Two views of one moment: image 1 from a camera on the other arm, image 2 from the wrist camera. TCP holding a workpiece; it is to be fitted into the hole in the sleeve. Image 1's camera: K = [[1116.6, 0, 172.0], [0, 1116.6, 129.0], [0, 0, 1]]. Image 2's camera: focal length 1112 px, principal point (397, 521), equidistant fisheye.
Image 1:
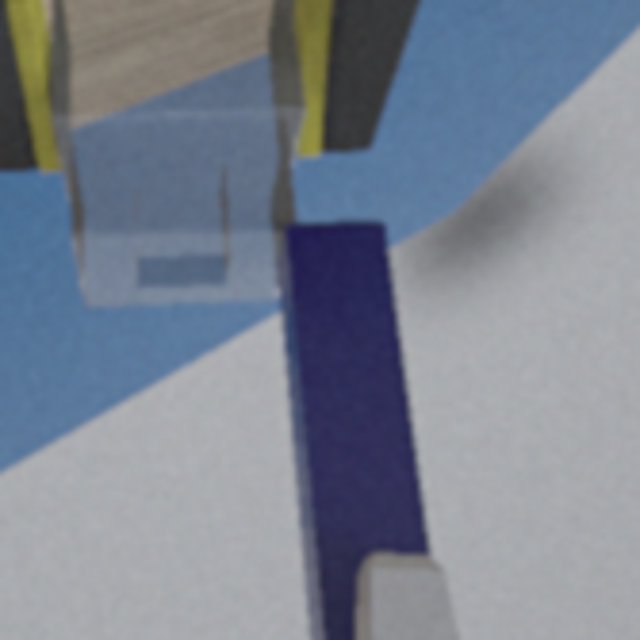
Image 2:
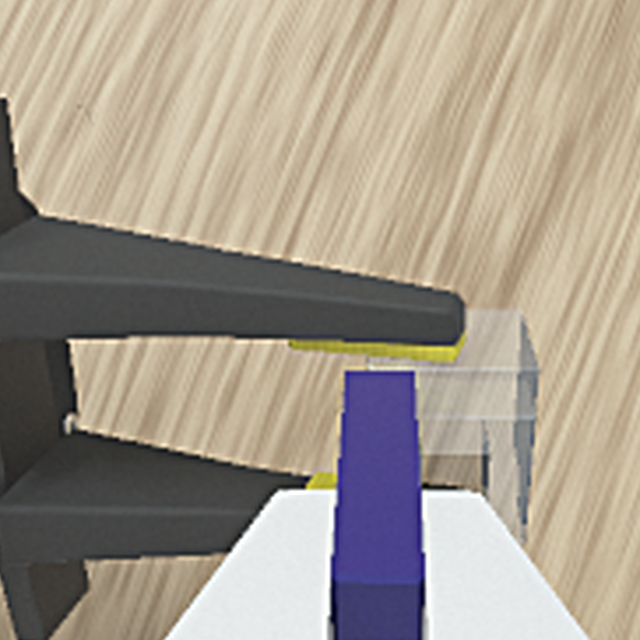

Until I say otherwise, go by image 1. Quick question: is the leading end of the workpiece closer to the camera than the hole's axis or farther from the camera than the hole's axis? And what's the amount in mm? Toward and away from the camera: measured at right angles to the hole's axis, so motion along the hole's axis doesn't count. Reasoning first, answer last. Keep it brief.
Image 1: tip at (328, 237), hole at (182, 271)
Image 2: tip at (379, 399), hole at (454, 483)
Let g be the gap along the axis, d the offset away from image 1's camera, and s the offset to the right in image 1
s ≈ 12.6 mm
In image 1 it looks -2.2 mm out along the axis: 0.94 g + 0.34 d - 0.02 s = -2.2
In image 2 it looks -7.6 mm across the axis (right is positive): 1.0 d + 0.03 s = -7.6
Solving: g = 0.8 mm, d = -8.0 mm
So: closer, 8.0 mm

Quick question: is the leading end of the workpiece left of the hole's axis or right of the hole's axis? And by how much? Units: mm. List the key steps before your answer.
Tip at (328, 237), hole at (182, 271)
Gap along the axis ≈ 0.8 mm
Pushed straight in, it lands at (327, 228)
Its miss has a component of 147.0 px right
Scale that way ≈ 11.68 px/mm
Offset = 147.0 / 11.68 = 12.6 mm
So: right, 12.6 mm
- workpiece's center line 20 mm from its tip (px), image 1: (356, 490)
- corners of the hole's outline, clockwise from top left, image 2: (422, 454), (490, 454), (486, 511), (420, 511)
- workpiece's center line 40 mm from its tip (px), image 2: (377, 608)
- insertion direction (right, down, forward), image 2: [-0.01, -0.54, 0.84]
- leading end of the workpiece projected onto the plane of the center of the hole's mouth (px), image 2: (379, 396)
